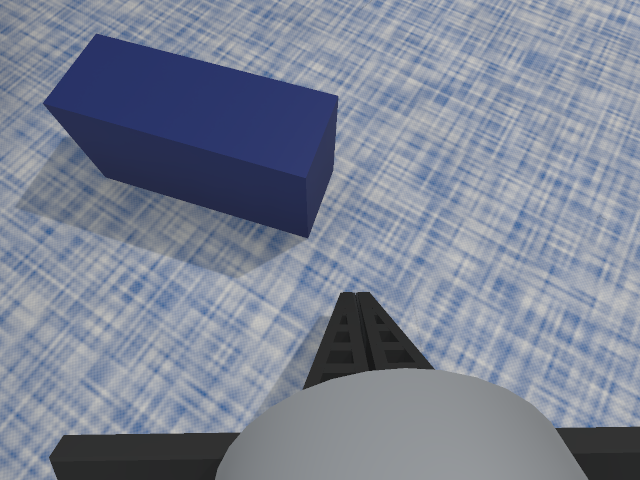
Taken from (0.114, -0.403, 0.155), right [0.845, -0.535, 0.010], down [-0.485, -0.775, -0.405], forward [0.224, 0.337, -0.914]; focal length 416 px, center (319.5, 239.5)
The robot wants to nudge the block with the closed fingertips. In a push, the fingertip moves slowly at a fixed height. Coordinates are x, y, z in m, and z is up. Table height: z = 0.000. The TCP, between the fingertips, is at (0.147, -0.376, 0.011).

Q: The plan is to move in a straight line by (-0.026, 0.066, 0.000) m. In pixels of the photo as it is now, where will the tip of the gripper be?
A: (206, 195)

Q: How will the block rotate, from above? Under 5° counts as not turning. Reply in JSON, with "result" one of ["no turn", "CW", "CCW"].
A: {"result": "no turn"}

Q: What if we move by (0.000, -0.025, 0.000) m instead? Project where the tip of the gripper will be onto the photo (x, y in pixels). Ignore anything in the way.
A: (397, 360)

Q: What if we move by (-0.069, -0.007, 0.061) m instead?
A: (87, 438)
